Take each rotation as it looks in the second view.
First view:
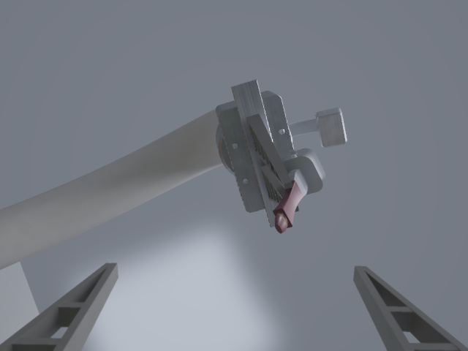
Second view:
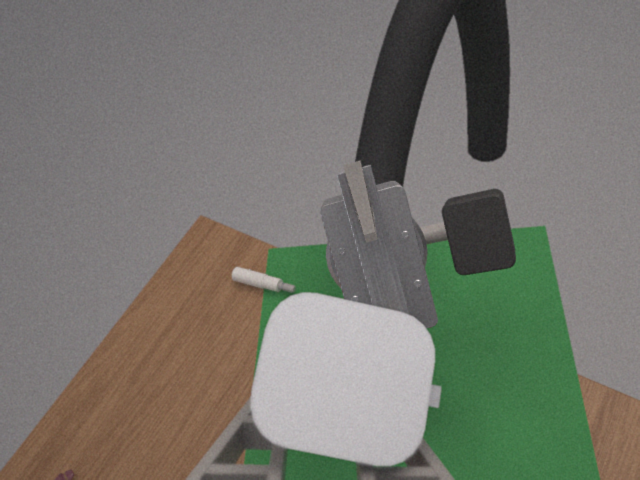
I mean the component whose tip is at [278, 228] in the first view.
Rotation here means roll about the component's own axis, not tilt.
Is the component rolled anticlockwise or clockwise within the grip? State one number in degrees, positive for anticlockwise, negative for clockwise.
-11
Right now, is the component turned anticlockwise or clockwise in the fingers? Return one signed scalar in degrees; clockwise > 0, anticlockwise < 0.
11
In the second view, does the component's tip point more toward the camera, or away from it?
Away
